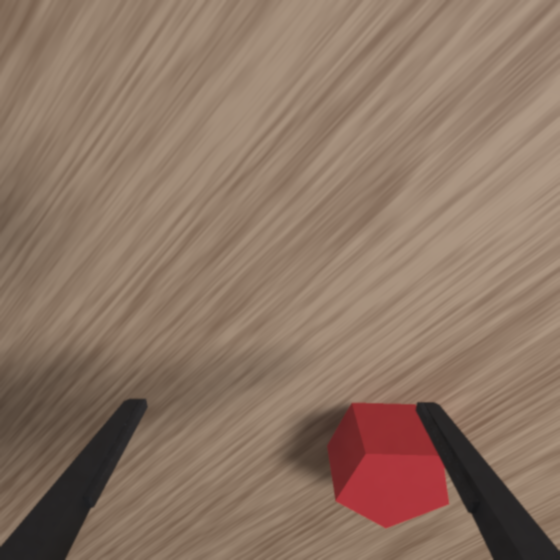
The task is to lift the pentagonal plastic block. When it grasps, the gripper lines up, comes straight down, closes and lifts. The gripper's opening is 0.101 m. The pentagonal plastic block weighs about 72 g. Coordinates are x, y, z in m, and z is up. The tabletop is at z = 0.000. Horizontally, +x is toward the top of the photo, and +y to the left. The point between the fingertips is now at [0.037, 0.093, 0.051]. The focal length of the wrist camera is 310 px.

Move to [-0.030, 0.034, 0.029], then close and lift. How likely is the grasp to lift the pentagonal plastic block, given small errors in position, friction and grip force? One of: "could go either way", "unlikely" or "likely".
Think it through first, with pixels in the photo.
Open fingertips: [297, 472] and [492, 475]
Their height above the table: 0.029 m
Way in: clear.
The fingers overlap it by 0.004 m from their tips.
Width at the pads: 0.050 m
Once gripped, the pads press on it about 20° from head-on.
Weight: about 72 g
Center of mass: [385, 460], 0.006 m horizontally from the middle of where it's gripped
The pads can hold that.
Answer: likely

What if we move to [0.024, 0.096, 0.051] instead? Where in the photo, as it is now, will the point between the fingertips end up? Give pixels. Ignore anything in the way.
[271, 428]
